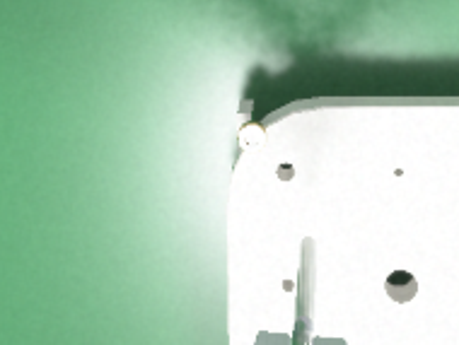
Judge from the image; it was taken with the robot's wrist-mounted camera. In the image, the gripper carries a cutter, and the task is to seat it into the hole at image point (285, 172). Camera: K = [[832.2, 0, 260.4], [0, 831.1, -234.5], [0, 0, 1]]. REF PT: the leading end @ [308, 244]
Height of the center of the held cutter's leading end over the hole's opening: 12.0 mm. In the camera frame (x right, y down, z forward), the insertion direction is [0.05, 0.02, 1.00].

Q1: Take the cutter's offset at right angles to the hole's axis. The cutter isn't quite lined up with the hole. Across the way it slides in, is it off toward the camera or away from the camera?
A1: away

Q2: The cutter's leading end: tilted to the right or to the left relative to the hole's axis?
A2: Right

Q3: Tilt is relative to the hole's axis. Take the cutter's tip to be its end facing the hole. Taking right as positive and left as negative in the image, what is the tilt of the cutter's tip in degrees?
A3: 2°

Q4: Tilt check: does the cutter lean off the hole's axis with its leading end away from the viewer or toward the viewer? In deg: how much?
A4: 1° toward

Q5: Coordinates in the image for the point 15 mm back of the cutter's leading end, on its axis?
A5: [305, 297]

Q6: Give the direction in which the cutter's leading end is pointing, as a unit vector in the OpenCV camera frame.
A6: [0.10, 0.00, 1.00]

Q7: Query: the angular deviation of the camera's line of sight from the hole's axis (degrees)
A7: 25

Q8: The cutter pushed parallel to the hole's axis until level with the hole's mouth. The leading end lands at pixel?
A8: [308, 210]
